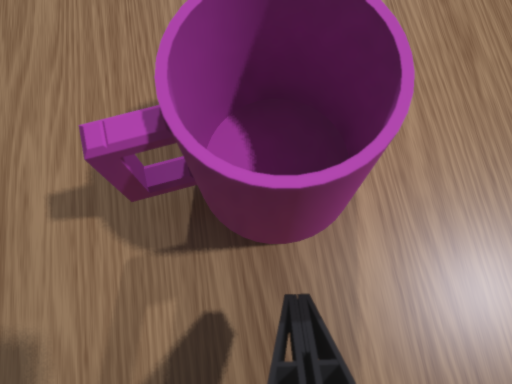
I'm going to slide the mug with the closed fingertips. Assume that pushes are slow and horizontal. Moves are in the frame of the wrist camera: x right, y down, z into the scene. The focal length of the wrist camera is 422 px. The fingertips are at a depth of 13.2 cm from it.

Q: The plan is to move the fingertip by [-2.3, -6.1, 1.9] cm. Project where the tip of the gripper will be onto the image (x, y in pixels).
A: [228, 124]

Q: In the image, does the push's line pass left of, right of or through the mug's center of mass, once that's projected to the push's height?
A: Left of it

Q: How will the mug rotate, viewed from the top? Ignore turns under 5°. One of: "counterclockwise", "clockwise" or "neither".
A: clockwise

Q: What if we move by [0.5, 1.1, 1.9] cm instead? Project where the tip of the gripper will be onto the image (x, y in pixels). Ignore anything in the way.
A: [306, 325]

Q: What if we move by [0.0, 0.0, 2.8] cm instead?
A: [289, 289]

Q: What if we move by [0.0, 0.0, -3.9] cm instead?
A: [314, 360]

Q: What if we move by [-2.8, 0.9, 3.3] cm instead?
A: [217, 309]

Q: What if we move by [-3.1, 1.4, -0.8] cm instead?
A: [195, 366]

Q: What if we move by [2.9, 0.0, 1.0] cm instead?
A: [380, 301]
